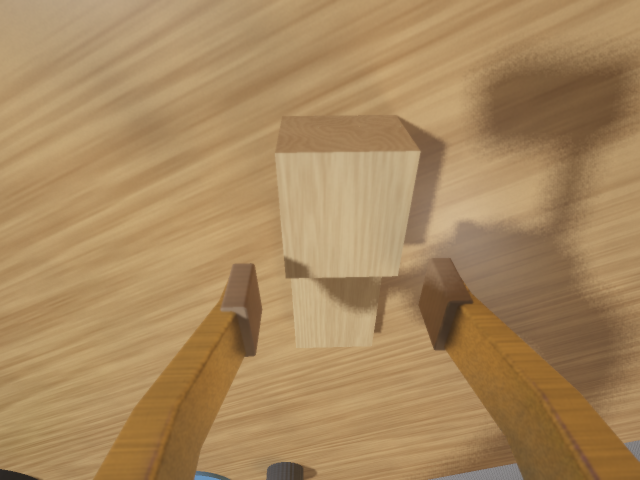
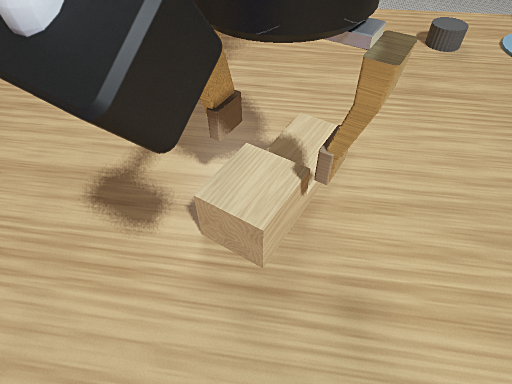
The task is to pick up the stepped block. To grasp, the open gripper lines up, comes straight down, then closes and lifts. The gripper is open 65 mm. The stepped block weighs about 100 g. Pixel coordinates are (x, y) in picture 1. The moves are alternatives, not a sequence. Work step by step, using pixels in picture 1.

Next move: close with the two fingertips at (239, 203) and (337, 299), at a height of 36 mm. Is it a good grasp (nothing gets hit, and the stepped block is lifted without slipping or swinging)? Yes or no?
Way in: clear.
The fingers overlap it by 3 mm from their tips.
They meet a corner or a slope.
That's too steep for friction to hold.
Answer: No

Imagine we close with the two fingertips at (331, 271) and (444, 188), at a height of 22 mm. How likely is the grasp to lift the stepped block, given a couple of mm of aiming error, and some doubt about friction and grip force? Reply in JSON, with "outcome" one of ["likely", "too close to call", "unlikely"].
Way in: clear.
The fingers overlap it by 17 mm from their tips.
They meet a corner or a slope.
That's too steep for friction to hold.
Answer: {"outcome": "unlikely"}

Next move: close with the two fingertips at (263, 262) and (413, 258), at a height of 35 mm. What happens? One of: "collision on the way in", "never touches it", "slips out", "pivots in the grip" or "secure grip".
Way in: clear.
The fingers overlap it by 4 mm from their tips.
Width at the pads: 47 mm
Once gripped, the pads press on it head-on.
Weight: about 100 g
Center of mass: (338, 237), 4 mm horizontally from the middle of where it's gripped
The pads can hold that.
Answer: secure grip

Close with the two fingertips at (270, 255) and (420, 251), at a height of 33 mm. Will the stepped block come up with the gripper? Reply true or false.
Way in: clear.
The fingers overlap it by 7 mm from their tips.
Width at the pads: 47 mm
Once gripped, the pads press on it head-on.
Weight: about 100 g
Center of mass: (338, 237), 4 mm horizontally from the middle of where it's gripped
The pads can hold that.
Answer: true

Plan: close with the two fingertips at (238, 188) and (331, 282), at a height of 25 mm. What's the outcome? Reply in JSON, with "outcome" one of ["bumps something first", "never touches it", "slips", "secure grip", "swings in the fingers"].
Way in: clear.
The fingers overlap it by 14 mm from their tips.
They meet a corner or a slope.
That's too steep for friction to hold.
Answer: {"outcome": "slips"}

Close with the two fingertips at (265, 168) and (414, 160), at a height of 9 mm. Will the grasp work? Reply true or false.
Way in: clear.
The fingers overlap it by 30 mm from their tips.
Width at the pads: 49 mm
Once gripped, the pads press on it head-on.
Weight: about 100 g
Center of mass: (338, 237), 35 mm horizontally from the middle of where it's gripped
The pads can hold that.
Answer: true

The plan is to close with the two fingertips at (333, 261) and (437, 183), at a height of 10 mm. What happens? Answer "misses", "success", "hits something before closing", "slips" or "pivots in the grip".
Way in: a finger hits the stepped block at (348, 279).
Answer: hits something before closing

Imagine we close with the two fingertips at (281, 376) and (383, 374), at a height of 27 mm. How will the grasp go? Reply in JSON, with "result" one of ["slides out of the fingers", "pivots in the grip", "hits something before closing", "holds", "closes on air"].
Way in: clear.
Between the pads: nothing. They close 84 mm to the side of it.
Answer: {"result": "closes on air"}
